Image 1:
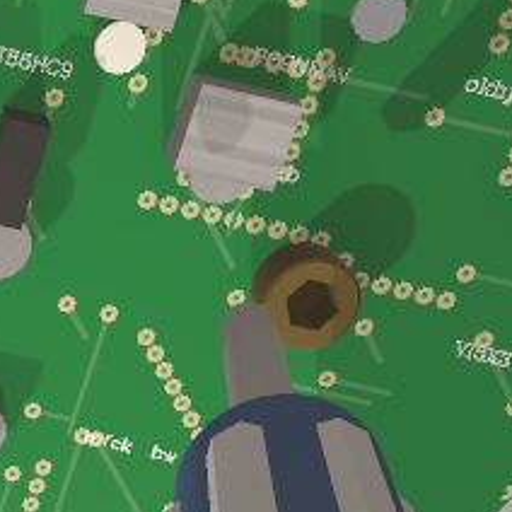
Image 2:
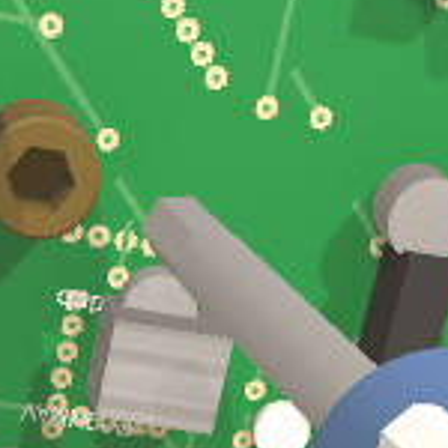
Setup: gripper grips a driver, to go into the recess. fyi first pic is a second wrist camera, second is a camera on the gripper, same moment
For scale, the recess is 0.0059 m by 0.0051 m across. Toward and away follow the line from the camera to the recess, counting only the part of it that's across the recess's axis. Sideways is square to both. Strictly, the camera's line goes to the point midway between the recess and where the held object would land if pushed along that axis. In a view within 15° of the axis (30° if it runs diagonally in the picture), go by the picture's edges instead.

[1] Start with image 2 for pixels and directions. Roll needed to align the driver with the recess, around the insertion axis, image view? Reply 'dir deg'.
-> cw 11
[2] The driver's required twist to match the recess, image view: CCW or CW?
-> CW
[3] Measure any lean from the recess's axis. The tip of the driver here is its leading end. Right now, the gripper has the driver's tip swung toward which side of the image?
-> Left
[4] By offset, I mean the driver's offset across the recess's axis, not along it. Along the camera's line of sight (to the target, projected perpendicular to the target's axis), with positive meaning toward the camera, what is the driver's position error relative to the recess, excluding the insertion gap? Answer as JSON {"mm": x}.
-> {"mm": -5.0}
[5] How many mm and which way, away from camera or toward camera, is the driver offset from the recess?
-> 5.0 mm away from the camera.
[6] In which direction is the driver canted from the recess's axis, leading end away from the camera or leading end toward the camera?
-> toward
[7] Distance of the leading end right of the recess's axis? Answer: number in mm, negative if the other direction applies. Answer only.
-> 7.6
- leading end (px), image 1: (247, 325)
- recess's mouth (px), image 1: (312, 305)
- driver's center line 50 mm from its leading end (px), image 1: (278, 489)
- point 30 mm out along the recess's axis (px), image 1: (384, 395)
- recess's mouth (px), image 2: (41, 180)
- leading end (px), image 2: (172, 226)
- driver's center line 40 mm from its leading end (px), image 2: (358, 409)
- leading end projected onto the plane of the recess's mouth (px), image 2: (150, 188)
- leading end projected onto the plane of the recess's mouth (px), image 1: (227, 293)
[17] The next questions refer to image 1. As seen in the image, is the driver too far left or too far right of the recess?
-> Too far left
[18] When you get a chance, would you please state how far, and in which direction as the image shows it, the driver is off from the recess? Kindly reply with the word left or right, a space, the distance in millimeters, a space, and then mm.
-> left 9.0 mm
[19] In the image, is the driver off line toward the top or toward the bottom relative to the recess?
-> Toward the top
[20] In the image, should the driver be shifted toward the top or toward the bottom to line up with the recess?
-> Toward the bottom
